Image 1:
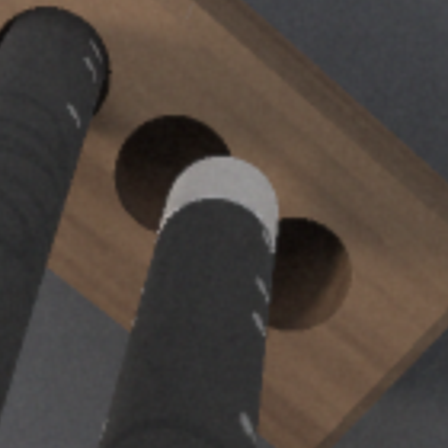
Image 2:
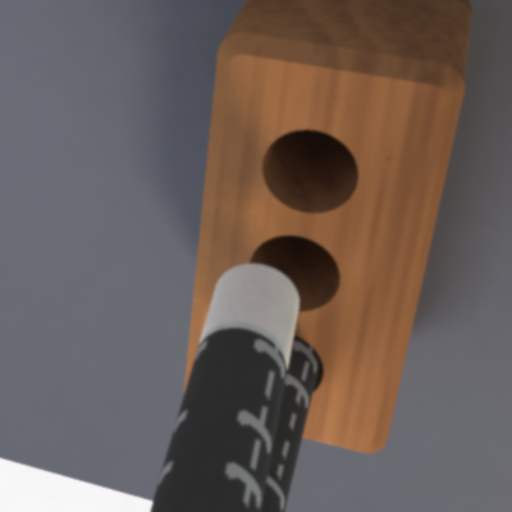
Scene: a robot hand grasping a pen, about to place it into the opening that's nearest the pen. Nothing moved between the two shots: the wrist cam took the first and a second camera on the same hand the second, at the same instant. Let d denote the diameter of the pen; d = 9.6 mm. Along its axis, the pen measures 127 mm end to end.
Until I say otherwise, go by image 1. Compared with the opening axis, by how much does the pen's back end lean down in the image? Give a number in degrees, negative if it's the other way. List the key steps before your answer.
Leading end at (222, 208)
30 mm back along its center line: (199, 337)
If it were straight, that would be at (221, 328)
The difference has a component of 9.8 px down in the image
At about 13.46 px/mm, that's 9.8 / 13.46 = 0.7 mm
Its back end leans asin(0.7 / 30) = 1° that way, so its leading end points up in the image
Answer: 1
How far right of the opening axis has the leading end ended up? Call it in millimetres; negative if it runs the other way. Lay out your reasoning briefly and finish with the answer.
Leading end at (222, 208), opening at (174, 176)
Gap along the axis ≈ 10.5 mm
Pushed straight in, it lands at (223, 176)
Its miss has a component of 48.9 px right
Scale that way ≈ 10.88 px/mm
Offset = 48.9 / 10.88 = 4.5 mm
Answer: 4.5
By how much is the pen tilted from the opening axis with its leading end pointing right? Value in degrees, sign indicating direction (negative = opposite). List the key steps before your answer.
Leading end at (222, 208)
30 mm back along its center line: (199, 337)
If it were straight, that would be at (221, 328)
The difference has a component of 22.3 px left
At about 14.08 px/mm, that's 22.3 / 14.08 = 1.6 mm
Its back end leans asin(1.6 / 30) = 3° that way, so its leading end points right
Answer: 3
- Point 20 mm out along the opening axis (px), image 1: (167, 241)
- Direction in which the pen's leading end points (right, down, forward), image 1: [0.09, -0.52, 0.85]
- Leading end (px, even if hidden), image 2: (257, 293)
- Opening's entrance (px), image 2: (294, 273)
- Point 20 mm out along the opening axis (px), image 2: (264, 373)
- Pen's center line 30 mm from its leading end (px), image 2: (212, 483)
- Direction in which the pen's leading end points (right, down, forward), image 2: [0.29, -0.48, 0.83]
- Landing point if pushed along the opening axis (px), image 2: (274, 245)
